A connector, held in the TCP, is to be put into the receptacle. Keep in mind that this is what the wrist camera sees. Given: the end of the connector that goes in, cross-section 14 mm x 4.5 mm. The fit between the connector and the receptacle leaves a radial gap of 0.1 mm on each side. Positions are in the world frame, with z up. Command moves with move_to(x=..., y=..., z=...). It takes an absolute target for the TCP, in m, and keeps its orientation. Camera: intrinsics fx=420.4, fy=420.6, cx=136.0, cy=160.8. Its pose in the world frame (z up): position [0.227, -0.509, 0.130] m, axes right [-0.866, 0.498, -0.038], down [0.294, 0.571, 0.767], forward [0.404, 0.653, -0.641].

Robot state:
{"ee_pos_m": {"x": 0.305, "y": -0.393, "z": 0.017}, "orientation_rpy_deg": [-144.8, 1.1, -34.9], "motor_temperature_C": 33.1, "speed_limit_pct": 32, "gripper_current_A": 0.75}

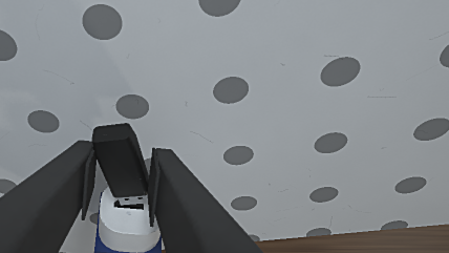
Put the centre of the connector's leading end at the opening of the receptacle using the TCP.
move_to(x=0.312, y=-0.388, z=0.014)

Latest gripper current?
0.75 A

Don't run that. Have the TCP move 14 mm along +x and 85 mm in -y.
move_to(x=0.319, y=-0.478, z=0.017)
